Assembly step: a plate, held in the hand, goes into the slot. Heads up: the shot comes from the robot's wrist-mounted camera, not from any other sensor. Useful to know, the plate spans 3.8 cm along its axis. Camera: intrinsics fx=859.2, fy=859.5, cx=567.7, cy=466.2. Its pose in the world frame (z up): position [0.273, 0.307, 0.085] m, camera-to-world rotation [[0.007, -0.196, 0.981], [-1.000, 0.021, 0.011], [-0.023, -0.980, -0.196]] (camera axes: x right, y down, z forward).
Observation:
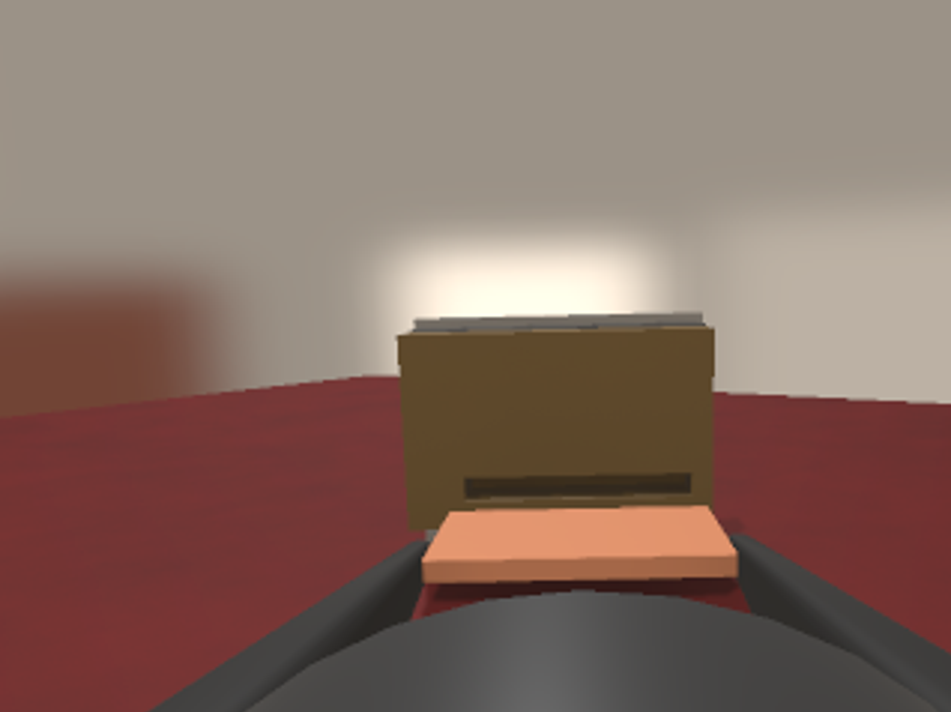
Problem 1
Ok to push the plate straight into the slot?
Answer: Yes. It's lined up and straight, so slide it straight in.

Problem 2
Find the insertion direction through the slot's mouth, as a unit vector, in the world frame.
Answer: [1.00, 0.00, 0.00]
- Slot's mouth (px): (578,487)
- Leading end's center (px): (578,517)
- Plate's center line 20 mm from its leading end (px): (579,542)
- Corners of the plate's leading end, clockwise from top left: (450,511), (707,505), (707,524), (451,529)
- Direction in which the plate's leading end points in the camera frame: [0.01, -0.20, 0.98]
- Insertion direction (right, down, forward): [0.01, -0.20, 0.98]
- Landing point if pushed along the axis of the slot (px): (578,487)
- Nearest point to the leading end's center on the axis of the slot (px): (578,517)
